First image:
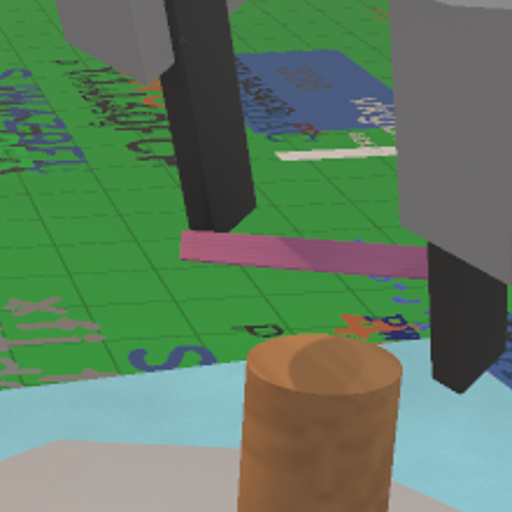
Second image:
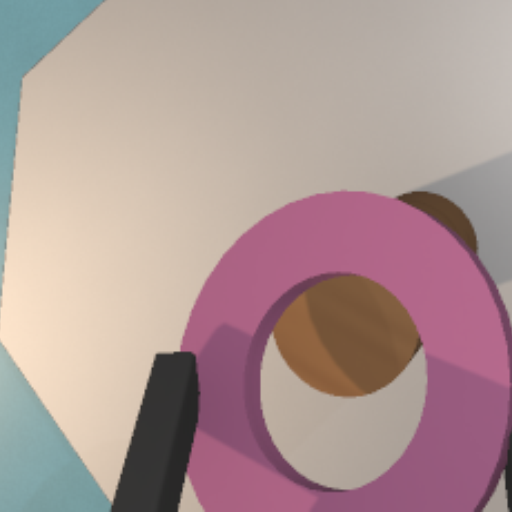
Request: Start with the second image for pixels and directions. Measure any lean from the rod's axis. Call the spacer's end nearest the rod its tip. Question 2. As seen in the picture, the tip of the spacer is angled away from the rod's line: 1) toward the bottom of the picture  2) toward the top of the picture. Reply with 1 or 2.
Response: 1

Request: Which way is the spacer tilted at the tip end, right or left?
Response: Right

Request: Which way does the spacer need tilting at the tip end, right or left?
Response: Left

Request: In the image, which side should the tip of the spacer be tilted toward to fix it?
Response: Left

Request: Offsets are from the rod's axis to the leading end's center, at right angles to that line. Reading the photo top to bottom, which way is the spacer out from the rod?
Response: Toward the bottom

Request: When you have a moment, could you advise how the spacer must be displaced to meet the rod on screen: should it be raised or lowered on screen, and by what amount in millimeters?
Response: Raised, 3.5 mm

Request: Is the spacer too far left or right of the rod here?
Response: right

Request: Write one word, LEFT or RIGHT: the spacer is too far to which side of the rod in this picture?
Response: RIGHT

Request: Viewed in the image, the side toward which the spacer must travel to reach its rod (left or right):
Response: Left
